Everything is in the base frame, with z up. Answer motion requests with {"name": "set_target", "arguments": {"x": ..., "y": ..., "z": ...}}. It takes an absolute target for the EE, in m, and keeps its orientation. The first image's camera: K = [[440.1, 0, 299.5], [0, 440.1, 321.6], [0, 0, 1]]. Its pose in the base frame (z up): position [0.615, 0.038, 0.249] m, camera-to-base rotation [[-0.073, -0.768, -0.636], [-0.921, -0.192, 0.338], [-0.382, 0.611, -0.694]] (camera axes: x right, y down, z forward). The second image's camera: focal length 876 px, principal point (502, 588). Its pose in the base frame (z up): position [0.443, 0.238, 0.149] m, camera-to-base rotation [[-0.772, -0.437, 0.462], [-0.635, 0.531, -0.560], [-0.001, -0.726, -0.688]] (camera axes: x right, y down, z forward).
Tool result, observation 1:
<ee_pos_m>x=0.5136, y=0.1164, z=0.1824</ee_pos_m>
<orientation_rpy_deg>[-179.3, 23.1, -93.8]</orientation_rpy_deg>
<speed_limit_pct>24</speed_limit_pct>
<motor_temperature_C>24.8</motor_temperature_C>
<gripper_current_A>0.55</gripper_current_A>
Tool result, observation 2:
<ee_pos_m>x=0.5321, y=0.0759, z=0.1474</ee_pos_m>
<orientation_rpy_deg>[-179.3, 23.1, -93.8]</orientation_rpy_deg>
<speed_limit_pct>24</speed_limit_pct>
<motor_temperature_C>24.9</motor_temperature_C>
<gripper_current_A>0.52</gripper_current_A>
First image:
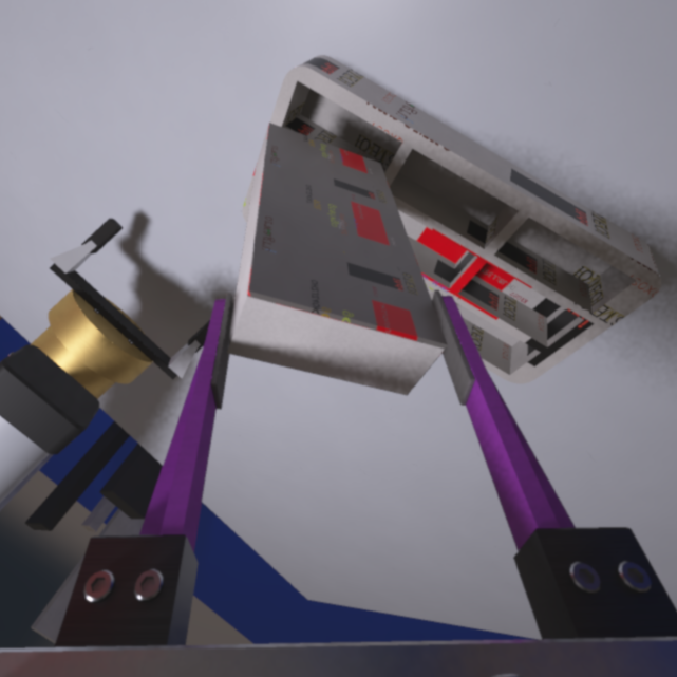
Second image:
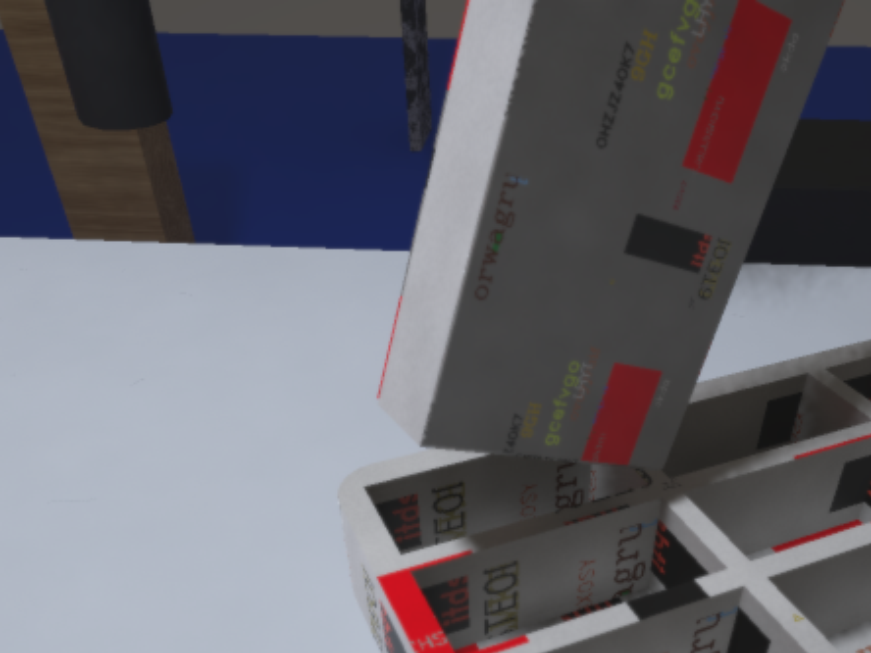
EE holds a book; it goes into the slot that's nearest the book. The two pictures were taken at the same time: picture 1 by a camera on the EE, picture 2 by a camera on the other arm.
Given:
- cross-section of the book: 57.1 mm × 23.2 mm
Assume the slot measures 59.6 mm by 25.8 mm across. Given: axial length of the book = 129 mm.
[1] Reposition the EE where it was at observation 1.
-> {"name": "set_target", "arguments": {"x": 0.5136, "y": 0.1164, "z": 0.1824}}
